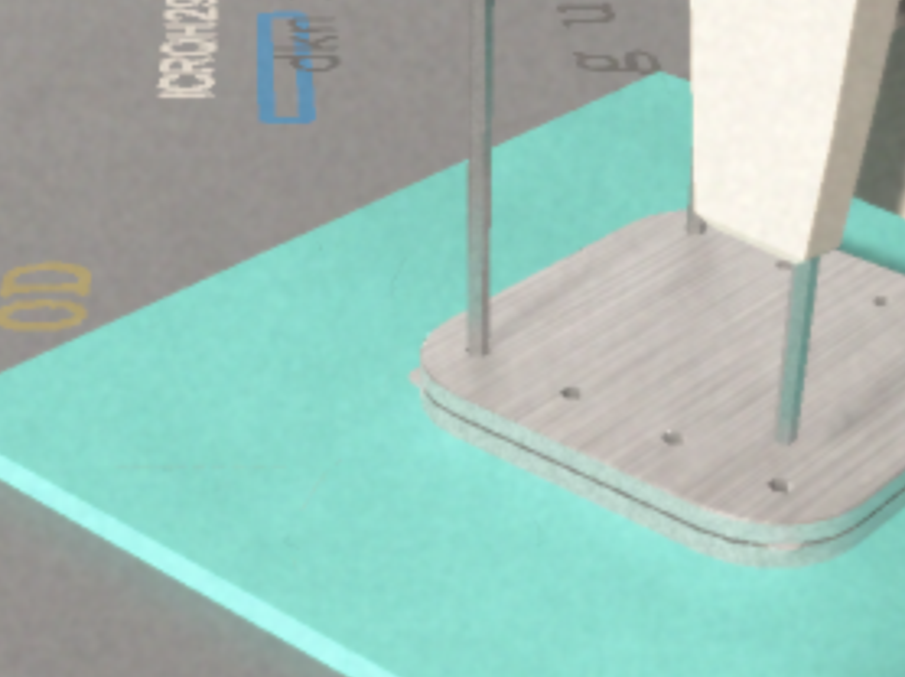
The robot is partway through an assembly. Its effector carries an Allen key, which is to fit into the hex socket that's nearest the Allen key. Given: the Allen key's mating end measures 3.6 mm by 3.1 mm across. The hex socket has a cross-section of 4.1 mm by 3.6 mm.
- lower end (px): (784, 438)
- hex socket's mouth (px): (781, 485)
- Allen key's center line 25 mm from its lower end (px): (801, 300)
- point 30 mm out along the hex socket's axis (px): (805, 299)
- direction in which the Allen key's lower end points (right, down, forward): [0.00, 0.62, 0.78]
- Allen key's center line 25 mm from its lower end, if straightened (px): (805, 279)
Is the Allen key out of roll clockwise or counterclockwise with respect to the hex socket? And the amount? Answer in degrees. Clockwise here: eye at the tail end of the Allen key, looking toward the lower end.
Hard to tell from this view: probably between 42.0° clockwise and 15.0° counterclockwise. A closer look or another angle would help.
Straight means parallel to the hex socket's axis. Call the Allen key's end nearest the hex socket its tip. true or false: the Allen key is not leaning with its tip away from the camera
false
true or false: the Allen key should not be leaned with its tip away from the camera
true
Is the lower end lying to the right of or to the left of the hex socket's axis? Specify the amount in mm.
left, 0.4 mm
